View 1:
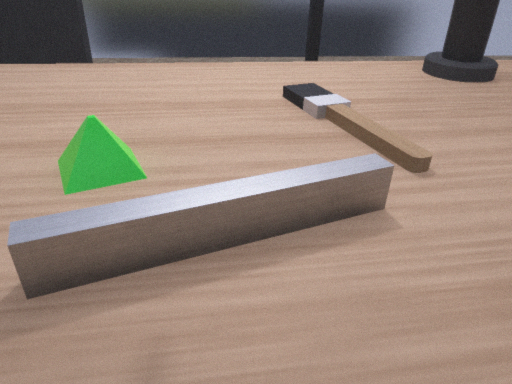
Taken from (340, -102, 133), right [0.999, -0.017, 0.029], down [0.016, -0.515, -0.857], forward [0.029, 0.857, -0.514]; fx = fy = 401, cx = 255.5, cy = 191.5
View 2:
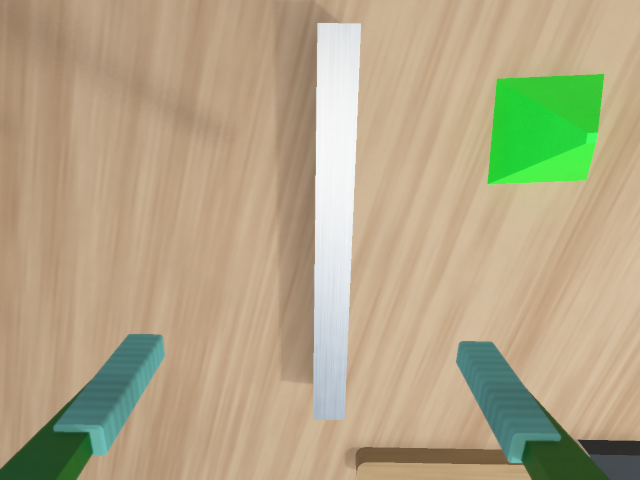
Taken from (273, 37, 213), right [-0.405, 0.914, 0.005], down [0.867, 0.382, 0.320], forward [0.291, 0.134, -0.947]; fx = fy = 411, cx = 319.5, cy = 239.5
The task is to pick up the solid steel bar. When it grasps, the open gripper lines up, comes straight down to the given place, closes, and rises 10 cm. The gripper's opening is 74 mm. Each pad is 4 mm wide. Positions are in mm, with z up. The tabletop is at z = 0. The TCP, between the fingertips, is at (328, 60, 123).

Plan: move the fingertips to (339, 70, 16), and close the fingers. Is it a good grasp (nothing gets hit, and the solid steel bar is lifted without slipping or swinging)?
Yes

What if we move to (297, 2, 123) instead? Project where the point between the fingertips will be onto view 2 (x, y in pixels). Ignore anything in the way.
(122, 138)

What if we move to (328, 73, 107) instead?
(354, 333)

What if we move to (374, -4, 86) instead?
(94, 329)
